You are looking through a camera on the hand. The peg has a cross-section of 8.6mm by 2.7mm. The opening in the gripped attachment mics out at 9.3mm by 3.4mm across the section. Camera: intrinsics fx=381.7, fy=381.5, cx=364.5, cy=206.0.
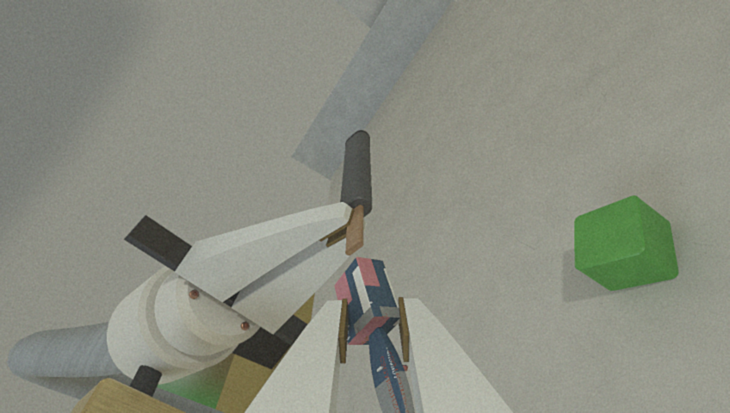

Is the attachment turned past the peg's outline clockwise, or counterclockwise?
counterclockwise
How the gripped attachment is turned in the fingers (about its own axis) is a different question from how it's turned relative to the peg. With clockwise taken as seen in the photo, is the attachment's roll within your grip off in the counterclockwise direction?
No
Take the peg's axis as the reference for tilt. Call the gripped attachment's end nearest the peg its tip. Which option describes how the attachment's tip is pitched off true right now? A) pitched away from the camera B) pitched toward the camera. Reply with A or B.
B
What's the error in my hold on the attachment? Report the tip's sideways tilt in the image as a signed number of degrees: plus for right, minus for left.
-15°
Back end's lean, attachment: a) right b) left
a
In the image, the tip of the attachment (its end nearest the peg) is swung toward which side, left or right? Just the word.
left
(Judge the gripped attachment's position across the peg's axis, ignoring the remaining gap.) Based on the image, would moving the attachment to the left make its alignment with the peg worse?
No
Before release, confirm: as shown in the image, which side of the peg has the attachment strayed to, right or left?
Right
